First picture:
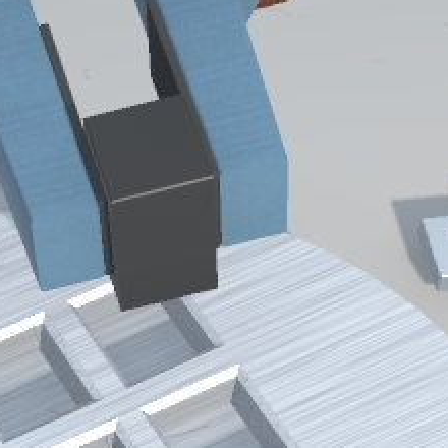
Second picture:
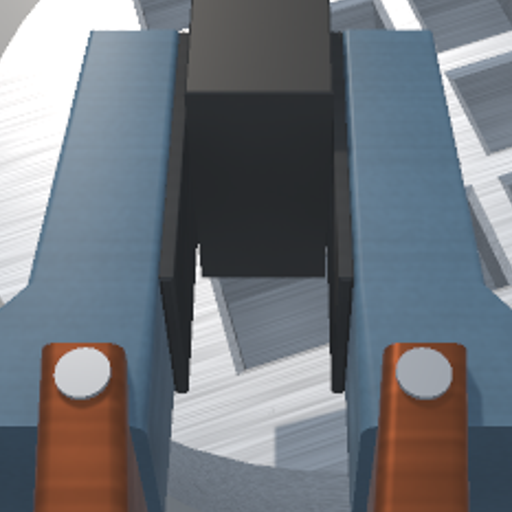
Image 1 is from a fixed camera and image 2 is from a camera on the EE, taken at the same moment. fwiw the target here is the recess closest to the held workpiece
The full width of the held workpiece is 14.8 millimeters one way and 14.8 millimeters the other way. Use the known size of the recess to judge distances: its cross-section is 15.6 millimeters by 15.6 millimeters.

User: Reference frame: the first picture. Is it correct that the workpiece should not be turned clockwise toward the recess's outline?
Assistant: Yes
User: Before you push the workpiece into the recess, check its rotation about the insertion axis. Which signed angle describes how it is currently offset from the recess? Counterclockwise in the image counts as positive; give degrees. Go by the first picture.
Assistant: -15°
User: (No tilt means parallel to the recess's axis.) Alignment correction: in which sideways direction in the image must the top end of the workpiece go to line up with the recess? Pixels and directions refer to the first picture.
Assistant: Right
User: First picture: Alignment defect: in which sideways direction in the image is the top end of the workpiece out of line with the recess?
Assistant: Left
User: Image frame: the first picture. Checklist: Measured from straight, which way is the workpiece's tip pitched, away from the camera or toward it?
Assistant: The tip is pitched 6° away from the camera.
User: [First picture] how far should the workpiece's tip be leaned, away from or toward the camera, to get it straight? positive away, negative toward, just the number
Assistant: -6°
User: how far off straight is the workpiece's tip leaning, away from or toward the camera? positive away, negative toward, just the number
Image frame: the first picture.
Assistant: +6°
